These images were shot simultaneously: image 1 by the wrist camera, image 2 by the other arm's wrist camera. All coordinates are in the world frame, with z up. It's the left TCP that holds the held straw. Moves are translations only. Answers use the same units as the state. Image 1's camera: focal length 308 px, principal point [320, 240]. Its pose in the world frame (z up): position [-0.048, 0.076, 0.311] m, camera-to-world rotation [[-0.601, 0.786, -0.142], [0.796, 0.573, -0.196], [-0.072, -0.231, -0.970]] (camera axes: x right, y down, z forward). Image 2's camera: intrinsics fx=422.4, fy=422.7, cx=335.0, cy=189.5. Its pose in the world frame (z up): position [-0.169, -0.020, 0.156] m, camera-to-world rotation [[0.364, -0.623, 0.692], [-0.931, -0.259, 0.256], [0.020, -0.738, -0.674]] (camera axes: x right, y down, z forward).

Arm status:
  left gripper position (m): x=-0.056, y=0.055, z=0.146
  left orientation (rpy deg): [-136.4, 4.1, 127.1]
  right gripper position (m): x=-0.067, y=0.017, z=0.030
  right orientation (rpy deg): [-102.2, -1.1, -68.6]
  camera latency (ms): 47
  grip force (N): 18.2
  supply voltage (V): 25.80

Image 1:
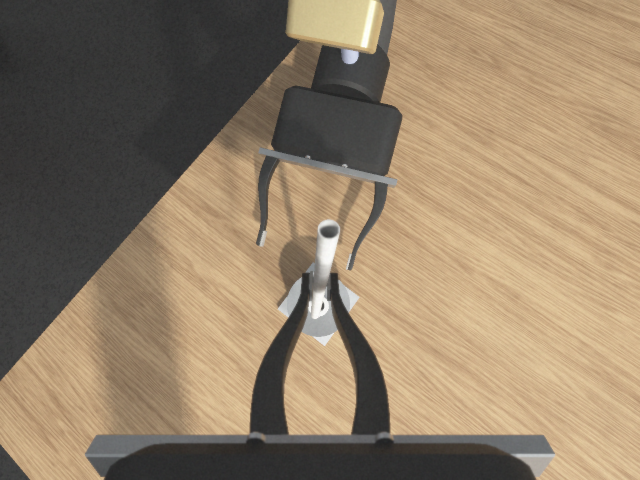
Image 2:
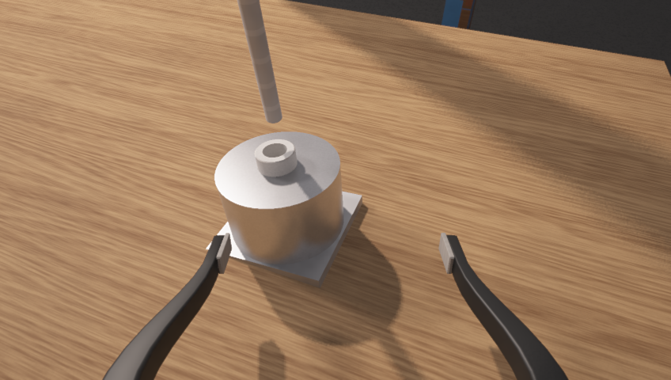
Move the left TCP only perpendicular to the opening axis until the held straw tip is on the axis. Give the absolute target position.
x=-0.063, y=0.053, z=0.146
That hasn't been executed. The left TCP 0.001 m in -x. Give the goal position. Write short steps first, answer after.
Now at x=-0.056, y=0.055, z=0.146
Move by x=-0.001, y=0.000, z=0.000
x: -0.056 - 0.001 = -0.057
y: 0.055 + 0.000 = 0.055
z: 0.146 + 0.000 = 0.146
So: x=-0.057, y=0.055, z=0.146
